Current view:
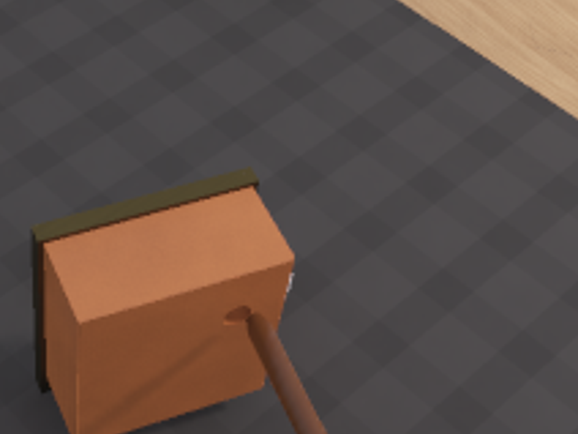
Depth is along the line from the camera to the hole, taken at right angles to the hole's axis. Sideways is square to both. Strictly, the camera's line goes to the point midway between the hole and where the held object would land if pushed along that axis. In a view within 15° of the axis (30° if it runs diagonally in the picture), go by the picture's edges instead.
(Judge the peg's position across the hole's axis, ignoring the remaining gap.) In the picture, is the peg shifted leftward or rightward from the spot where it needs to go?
It's shifted rightward.

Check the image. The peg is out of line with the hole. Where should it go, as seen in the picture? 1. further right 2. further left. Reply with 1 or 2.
2

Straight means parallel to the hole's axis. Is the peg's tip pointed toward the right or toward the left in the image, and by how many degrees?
Toward the right, 2°

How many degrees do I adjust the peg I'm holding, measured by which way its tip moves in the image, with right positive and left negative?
-2°
